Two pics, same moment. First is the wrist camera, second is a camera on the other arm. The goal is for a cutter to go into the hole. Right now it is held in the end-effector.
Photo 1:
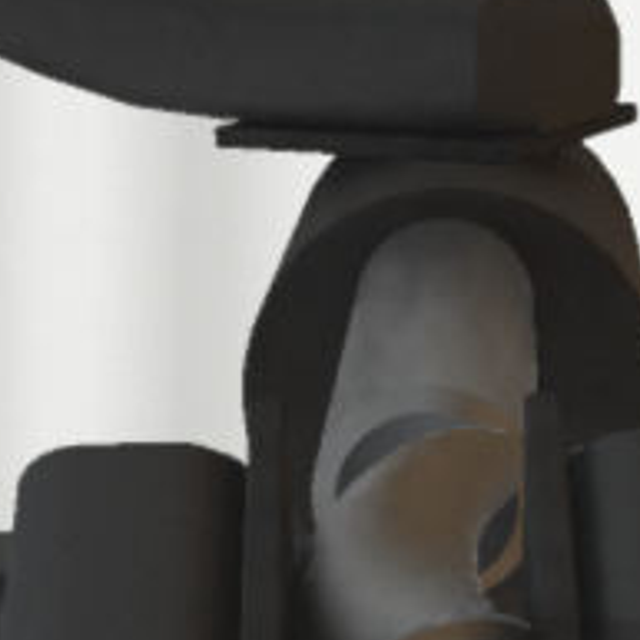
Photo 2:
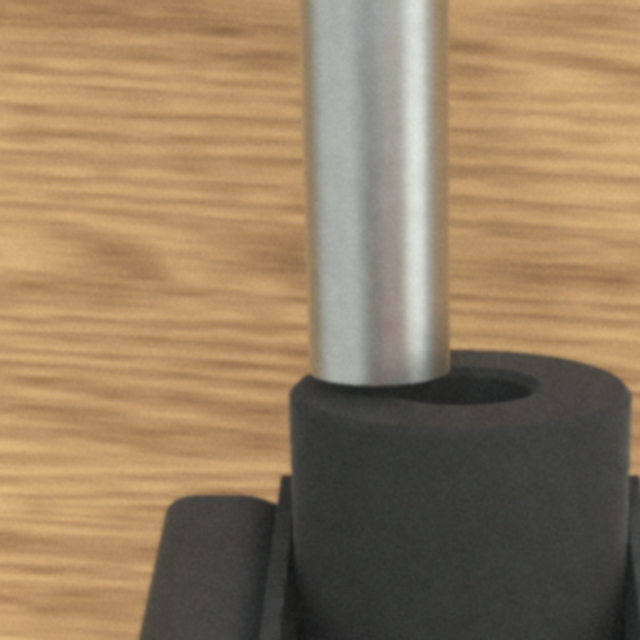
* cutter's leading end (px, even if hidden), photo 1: [445, 301]
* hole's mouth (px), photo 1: [452, 397]
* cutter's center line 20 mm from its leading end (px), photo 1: [435, 401]
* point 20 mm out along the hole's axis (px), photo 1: [440, 512]
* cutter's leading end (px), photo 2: [379, 382]
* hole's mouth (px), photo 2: [460, 384]
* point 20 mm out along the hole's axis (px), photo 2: [460, 39]
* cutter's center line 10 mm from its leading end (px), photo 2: [377, 215]
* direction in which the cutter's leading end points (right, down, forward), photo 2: [0.00, 0.96, 0.27]
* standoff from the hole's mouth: 0.02 cm
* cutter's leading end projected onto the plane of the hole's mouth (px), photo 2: [379, 385]
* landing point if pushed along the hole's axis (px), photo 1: [445, 300]
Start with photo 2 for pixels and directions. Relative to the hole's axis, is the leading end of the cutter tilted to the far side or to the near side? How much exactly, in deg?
0°
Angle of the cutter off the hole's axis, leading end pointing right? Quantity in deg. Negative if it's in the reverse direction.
0
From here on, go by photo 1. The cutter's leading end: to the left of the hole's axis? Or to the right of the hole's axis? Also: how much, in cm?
left, 0.04 cm
